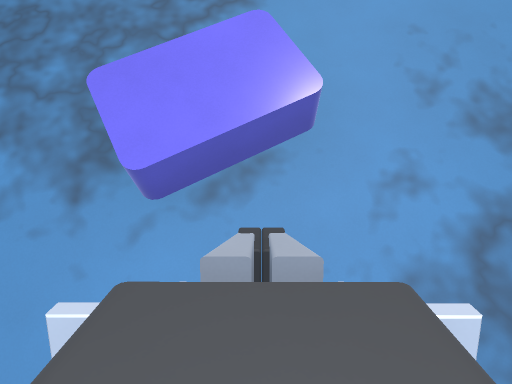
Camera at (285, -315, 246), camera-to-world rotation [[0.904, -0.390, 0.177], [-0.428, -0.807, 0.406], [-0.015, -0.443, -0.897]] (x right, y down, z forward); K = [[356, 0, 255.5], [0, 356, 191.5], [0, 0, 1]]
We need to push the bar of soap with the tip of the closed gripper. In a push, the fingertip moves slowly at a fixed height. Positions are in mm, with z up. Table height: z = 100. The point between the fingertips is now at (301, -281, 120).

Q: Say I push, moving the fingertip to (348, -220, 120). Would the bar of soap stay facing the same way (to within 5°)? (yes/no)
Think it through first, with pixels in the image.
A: The push goes from (261, 254) to (295, 93).
In the image, it goes mostly up.
The center of mass is at (208, 100). Projected to the push's height, it's at (206, 91).
The push's line passes right of the center of mass.
Pushing up, right of the center of mass, turns it counterclockwise.
Answer: no

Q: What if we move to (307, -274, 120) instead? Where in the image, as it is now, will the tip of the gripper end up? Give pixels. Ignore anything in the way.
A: (268, 230)
